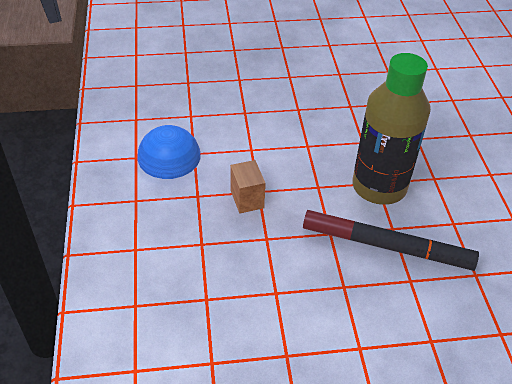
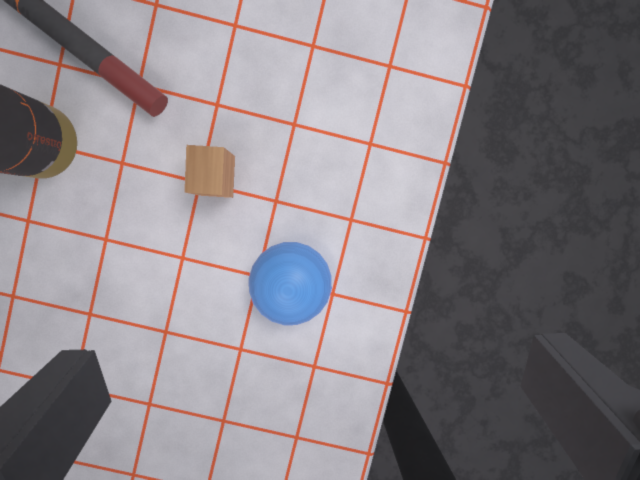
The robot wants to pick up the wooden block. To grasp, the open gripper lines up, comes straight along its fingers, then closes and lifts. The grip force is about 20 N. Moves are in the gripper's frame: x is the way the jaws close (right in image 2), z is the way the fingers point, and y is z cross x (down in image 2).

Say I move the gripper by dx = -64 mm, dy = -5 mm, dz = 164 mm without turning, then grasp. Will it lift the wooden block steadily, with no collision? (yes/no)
yes

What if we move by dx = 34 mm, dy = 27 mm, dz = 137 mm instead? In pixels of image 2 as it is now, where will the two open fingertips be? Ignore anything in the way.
(285, 243) and (451, 239)

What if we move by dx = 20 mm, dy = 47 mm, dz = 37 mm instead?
(235, 397) and (500, 387)

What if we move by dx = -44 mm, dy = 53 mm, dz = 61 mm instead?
(105, 368) and (335, 360)

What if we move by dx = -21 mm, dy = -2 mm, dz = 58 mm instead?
(125, 263) and (392, 255)

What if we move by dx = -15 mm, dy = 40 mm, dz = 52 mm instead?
(156, 358) and (403, 350)

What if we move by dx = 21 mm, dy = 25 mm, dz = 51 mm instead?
(239, 327) and (496, 318)

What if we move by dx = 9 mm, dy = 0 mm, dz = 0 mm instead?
(143, 374) and (563, 359)
